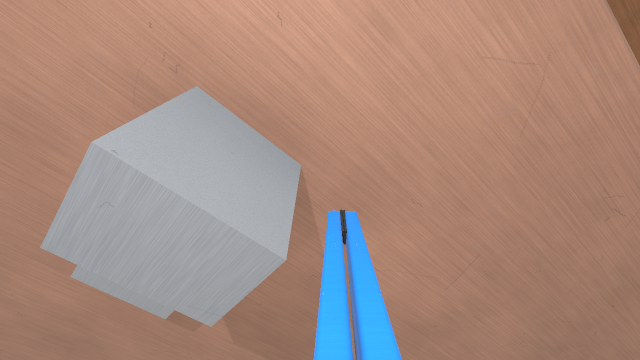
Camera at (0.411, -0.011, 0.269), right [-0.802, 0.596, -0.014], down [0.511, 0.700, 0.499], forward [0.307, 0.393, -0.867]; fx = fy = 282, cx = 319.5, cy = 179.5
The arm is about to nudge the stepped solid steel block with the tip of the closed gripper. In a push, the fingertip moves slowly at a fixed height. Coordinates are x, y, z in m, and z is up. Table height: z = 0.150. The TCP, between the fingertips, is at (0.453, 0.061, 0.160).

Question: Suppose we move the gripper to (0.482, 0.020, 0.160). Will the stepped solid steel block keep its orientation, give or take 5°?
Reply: No

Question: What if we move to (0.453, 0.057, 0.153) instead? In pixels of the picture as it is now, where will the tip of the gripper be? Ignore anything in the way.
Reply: (336, 201)

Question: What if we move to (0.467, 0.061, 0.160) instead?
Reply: (319, 229)
